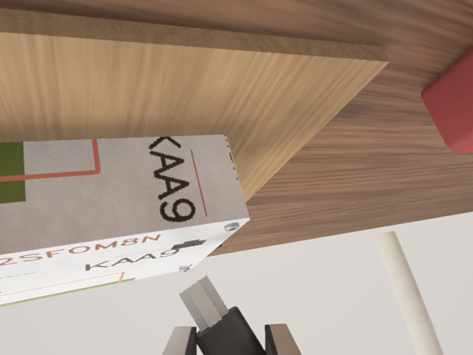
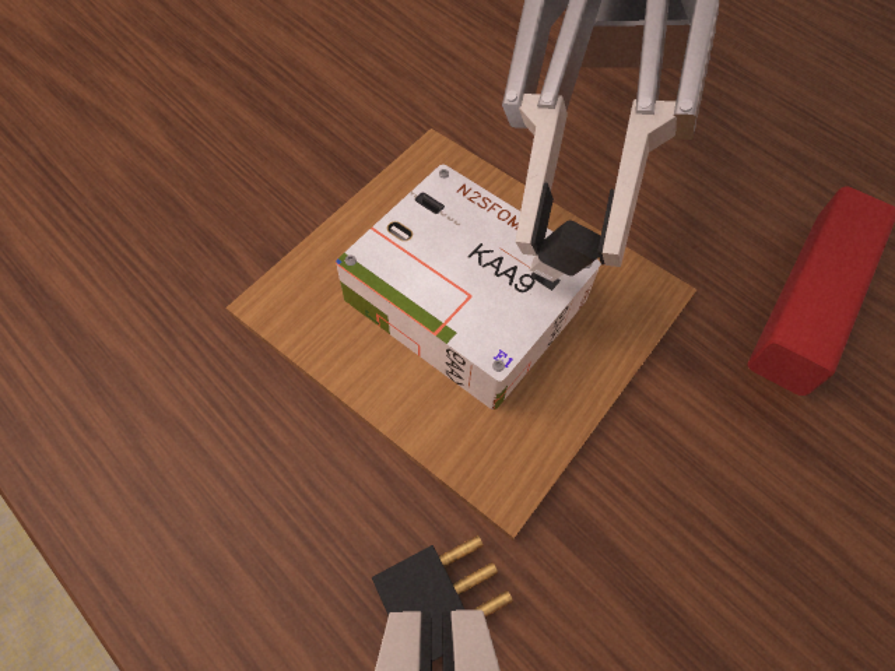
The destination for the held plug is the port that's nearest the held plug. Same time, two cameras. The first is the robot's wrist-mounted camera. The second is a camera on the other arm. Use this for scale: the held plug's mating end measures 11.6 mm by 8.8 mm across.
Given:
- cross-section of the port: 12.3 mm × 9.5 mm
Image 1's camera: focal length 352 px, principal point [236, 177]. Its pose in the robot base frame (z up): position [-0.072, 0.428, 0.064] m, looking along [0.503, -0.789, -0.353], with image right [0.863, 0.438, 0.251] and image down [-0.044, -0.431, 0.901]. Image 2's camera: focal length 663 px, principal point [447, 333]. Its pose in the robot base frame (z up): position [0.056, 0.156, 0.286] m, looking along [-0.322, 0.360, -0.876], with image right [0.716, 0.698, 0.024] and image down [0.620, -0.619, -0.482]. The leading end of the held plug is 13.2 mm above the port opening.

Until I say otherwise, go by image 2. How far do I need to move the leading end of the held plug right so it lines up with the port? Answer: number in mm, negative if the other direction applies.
1.9
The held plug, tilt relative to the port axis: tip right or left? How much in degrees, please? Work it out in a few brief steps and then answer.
Tip at [543, 269]
30 mm back along its center line: [575, 244]
If it were straight, that would be at [554, 226]
The difference has a component of 25.2 px right
At about 2.59 px/mm, that's 25.2 / 2.59 = 9.7 mm
Its rear end leans asin(9.7 / 30) = 19° that way, so its tip points left
So: left, 19°
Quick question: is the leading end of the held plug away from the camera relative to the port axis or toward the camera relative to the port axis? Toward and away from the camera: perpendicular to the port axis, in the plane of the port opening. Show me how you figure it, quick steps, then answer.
Image 2: tip at [543, 269], port at [545, 278]
Image 1: tip at [193, 284], port at [188, 244]
Let g be the gap along the axis, d the offset away from image 2's camera, and s the offset to the right in image 2
s ≈ -1.9 mm
In image 2 it looks 3.3 mm out along the axis: 0.57 g + 0.82 d = 3.3
In image 1 it looks 14.0 mm out along the axis: 0.98 g - 0.21 d - 0.02 s = 14.0
Solving: g = 13.2 mm, d = -5.1 mm
So: toward
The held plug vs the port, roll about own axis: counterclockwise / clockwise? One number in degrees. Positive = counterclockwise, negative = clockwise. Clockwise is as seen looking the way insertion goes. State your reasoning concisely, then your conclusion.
Across its tip, its midline runs from [531, 263] to [554, 275]
Matched to the port, that would run from [533, 260] to [552, 279]
So it's rolled about 20° counterclockwise
So: 20
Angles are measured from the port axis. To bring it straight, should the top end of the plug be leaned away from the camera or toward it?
Lean it 9 degrees away from the camera.
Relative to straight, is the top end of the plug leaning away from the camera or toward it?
It leans 9 degrees toward the camera.
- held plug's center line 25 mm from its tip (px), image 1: [231, 346]
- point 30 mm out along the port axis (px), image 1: [207, 332]
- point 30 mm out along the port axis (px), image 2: [556, 237]
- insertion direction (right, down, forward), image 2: [-0.02, 0.48, 0.88]
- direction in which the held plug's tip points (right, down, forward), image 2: [-0.29, 0.24, 0.93]
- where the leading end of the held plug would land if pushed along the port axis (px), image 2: [538, 286]
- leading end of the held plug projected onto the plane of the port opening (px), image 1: [185, 248]
